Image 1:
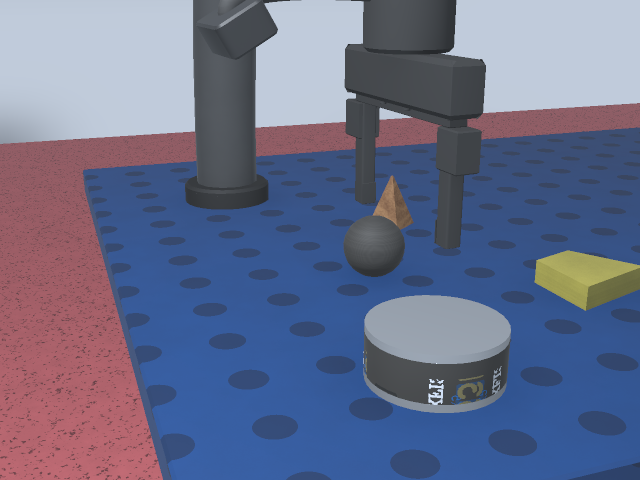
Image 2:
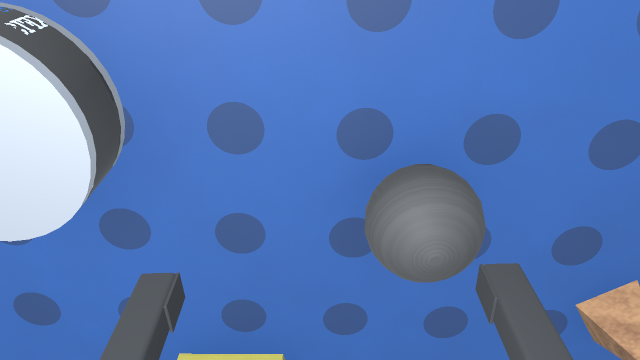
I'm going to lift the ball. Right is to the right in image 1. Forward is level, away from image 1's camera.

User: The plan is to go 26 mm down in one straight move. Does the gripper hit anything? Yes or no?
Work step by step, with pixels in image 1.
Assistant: Path of the gripper's tip: [402, 221] to [401, 254]
Height above the table: 56 mm to 30 mm
After 12 mm, a finger hits the ball at [364, 217].
Answer: Yes
